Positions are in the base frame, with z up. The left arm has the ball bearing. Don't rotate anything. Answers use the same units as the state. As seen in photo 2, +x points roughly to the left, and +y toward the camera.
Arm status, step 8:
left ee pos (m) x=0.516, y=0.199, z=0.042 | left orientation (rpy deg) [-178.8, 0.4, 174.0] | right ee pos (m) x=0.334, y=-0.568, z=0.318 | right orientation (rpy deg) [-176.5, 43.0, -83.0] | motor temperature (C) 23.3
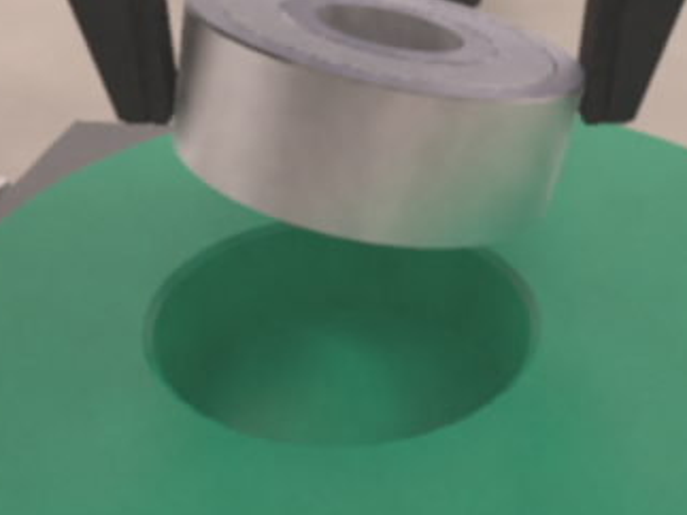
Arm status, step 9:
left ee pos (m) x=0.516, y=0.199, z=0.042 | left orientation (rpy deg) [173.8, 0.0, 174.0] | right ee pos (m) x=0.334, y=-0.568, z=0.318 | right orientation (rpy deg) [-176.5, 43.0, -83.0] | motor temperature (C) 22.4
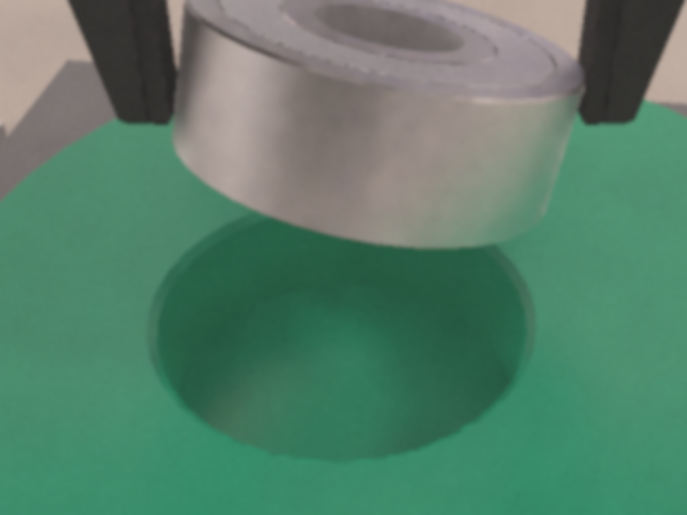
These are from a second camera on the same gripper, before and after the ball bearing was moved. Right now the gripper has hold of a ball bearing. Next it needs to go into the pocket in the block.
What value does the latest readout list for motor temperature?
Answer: 22.4 C
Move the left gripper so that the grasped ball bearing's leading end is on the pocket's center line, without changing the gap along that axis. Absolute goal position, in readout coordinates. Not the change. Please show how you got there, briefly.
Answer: Now at x=0.516, y=0.199, z=0.042
Move by x=0.003, y=0.008, z=0.000
x: 0.516 + 0.003 = 0.519
y: 0.199 + 0.008 = 0.207
z: 0.042 + 0.000 = 0.042
Final answer: x=0.519, y=0.207, z=0.042
